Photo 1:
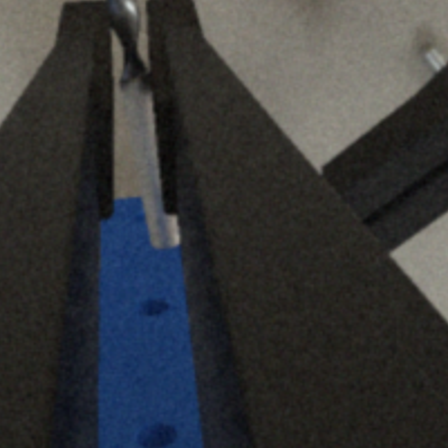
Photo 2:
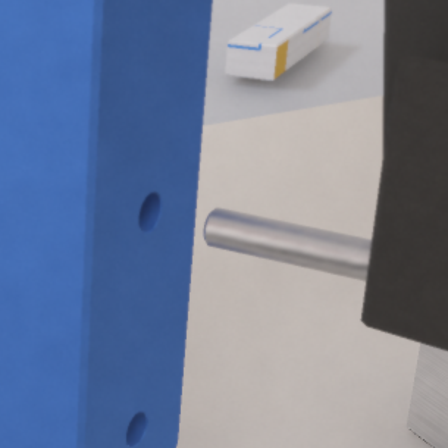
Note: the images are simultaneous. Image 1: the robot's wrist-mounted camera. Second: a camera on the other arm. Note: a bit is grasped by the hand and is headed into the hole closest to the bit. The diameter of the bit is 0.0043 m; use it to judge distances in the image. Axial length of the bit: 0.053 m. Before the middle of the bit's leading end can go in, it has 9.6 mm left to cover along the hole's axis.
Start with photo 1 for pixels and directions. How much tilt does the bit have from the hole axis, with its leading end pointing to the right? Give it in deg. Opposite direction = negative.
5.3
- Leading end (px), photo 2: (210, 226)
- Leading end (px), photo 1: (167, 243)
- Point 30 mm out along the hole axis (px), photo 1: (131, 95)
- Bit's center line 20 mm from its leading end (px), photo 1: (140, 101)
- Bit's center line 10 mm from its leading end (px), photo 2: (296, 244)
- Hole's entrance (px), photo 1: (152, 306)
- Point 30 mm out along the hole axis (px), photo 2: (394, 275)

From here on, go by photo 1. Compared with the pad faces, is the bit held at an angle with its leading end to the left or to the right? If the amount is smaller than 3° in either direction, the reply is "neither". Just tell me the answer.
Right
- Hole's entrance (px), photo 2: (150, 212)
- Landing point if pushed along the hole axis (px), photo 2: (137, 207)
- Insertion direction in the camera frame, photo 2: [-0.79, -0.30, 0.54]

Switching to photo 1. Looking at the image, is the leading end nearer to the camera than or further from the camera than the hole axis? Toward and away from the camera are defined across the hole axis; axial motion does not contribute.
Nearer
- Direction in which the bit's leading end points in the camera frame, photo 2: [-0.84, -0.26, 0.47]
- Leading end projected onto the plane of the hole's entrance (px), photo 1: (173, 309)

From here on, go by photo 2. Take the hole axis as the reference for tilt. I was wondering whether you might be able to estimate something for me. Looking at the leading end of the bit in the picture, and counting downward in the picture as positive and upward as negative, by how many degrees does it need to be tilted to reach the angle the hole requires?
-2.0°

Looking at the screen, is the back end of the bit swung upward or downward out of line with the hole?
upward

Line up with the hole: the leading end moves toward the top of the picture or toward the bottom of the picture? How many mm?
0.2 mm down

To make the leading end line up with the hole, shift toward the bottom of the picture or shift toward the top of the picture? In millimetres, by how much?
0.2 mm down
